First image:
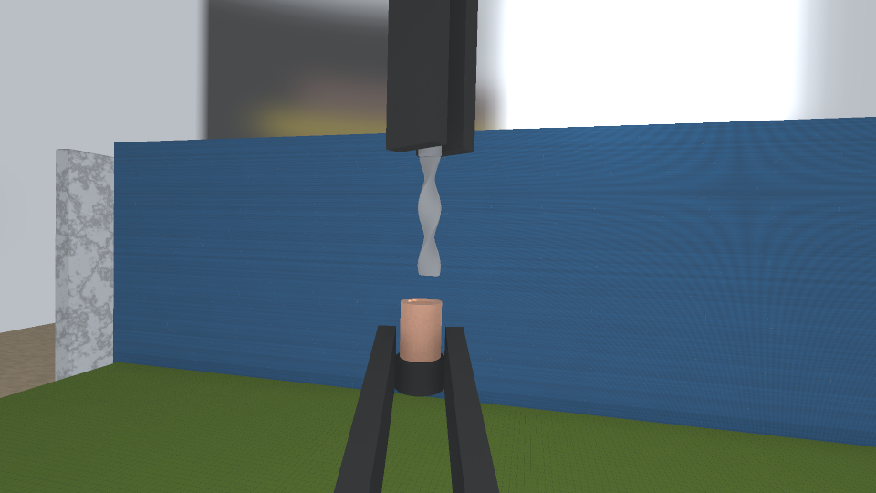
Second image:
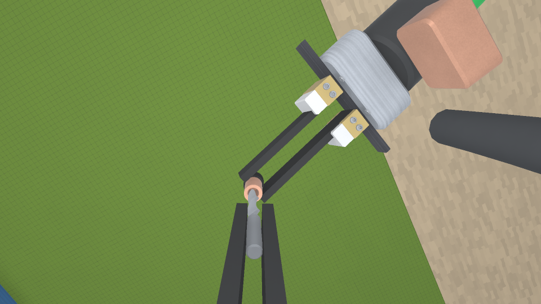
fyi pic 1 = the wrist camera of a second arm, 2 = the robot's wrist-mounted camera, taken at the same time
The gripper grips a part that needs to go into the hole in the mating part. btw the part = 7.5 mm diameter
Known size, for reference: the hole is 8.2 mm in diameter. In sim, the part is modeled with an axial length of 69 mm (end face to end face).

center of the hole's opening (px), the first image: [421, 301]
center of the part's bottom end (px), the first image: [429, 275]
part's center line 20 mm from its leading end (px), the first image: [429, 213]
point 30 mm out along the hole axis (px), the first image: [423, 210]
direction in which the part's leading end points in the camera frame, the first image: [-0.01, 1.00, 0.05]
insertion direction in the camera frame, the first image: [-0.02, 1.00, 0.03]
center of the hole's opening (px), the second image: [253, 193]
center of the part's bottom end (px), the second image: [253, 193]
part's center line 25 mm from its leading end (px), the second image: [253, 209]
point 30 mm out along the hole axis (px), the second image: [252, 211]
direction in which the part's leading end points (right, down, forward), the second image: [-0.07, -0.21, 0.98]
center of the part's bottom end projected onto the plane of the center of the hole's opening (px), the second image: [253, 189]
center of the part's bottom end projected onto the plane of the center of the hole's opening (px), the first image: [428, 302]

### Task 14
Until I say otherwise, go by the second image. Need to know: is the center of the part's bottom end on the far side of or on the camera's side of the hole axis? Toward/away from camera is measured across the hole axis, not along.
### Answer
camera's side

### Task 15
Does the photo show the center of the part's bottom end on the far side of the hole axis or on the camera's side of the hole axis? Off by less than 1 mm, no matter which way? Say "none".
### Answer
camera's side

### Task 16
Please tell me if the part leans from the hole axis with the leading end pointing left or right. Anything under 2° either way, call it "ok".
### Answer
ok

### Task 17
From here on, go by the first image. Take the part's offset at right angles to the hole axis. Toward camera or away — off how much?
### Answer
2.4 mm toward the camera.

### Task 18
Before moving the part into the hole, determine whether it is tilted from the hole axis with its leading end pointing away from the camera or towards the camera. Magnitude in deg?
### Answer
1° away

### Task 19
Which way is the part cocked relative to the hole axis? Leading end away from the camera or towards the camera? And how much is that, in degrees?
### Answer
1° away

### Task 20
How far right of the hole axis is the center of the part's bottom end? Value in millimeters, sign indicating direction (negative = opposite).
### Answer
2.3

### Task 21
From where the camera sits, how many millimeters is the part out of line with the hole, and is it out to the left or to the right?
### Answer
2.3 mm, to the right
